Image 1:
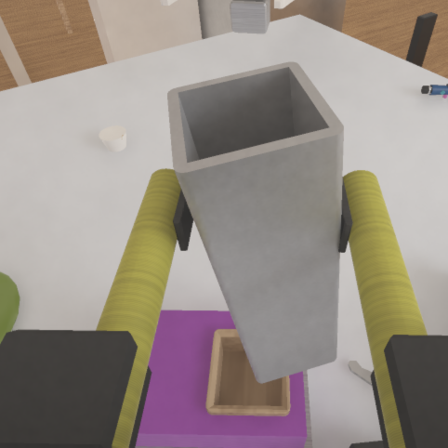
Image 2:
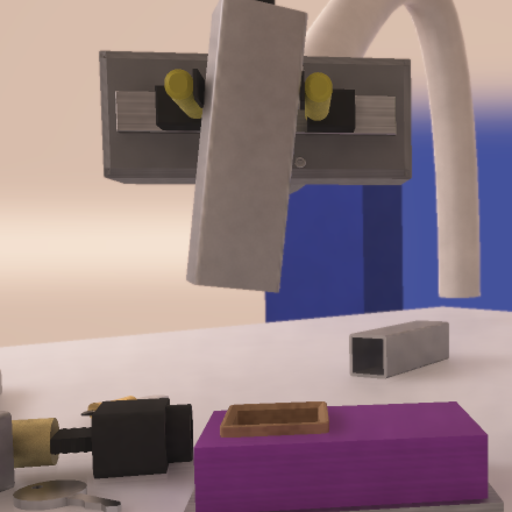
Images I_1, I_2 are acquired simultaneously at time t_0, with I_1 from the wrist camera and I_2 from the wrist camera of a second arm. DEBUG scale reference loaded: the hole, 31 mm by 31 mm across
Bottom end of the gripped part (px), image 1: x=286, y=331
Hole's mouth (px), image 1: x=249, y=367
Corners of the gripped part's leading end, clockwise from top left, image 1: x=240, y=307, x=311, y=287, x=338, y=360, x=257, y=385
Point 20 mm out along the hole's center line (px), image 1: x=248, y=349
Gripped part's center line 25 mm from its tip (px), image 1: x=280, y=299
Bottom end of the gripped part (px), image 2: x=231, y=286
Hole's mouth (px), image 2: x=276, y=412
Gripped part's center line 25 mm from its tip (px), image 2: x=238, y=218
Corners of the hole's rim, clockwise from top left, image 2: x=237, y=405, x=318, y=402, x=319, y=420, x=230, y=424
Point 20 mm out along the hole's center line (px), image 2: x=275, y=359
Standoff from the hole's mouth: 47.2 mm
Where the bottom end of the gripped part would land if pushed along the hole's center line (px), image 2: x=234, y=412
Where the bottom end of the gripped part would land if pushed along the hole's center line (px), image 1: x=282, y=377
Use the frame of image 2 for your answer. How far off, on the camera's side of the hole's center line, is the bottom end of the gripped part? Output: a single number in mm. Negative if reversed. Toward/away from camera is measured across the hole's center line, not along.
-5.4
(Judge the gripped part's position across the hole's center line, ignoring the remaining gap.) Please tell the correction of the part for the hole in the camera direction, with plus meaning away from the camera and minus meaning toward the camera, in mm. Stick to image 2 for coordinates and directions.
-5.4 mm
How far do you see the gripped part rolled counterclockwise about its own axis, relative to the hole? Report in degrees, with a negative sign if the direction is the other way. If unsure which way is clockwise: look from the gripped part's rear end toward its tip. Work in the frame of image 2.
14
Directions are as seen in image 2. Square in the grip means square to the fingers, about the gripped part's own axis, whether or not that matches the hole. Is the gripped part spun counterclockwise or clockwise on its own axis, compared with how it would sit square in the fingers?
Counterclockwise
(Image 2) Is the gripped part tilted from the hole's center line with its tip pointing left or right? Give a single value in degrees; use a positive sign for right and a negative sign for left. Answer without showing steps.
-7
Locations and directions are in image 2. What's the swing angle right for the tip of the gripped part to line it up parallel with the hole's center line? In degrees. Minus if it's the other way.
7
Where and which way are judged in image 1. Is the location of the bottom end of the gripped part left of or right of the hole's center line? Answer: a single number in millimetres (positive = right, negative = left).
15.6
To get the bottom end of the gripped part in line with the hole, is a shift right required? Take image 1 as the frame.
No
